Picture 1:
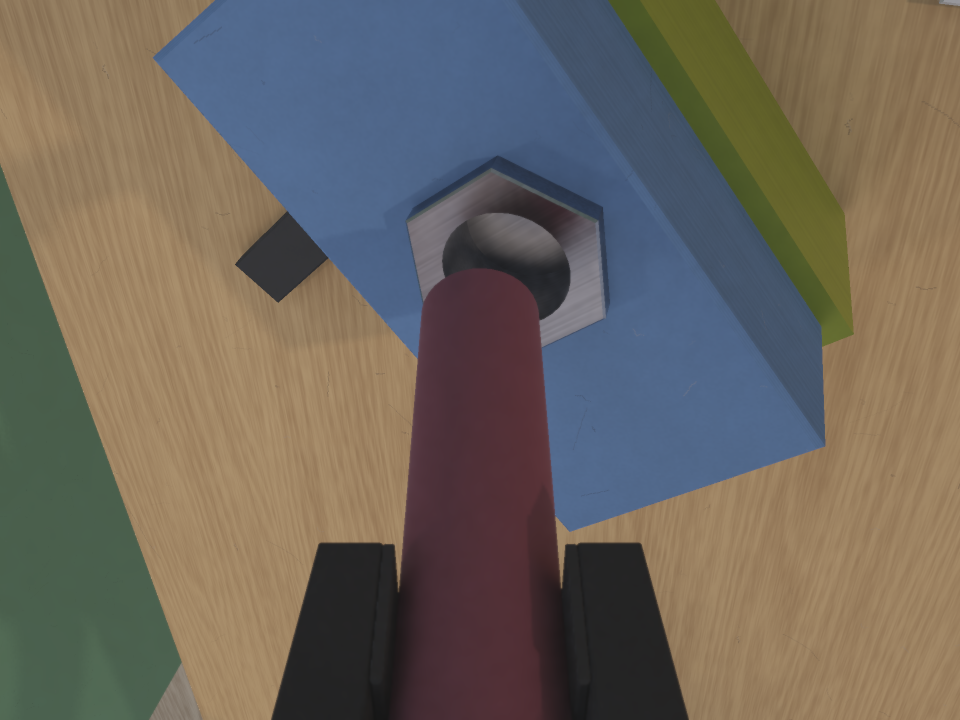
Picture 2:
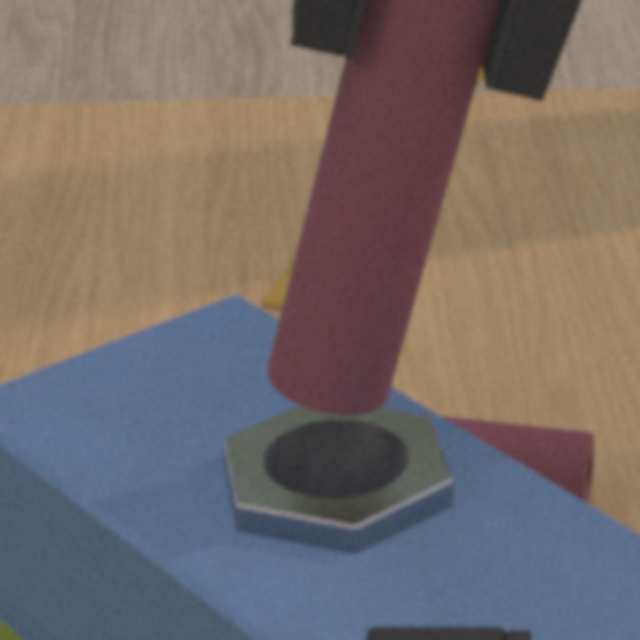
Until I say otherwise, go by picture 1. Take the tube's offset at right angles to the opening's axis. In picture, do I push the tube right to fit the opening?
Yes

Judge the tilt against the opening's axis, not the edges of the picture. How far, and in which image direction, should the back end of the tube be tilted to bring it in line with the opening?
13° to the left

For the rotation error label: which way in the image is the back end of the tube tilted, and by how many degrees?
Right, 13°

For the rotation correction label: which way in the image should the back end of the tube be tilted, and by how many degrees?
Left, 13°

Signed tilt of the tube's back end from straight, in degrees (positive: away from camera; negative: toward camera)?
-5°
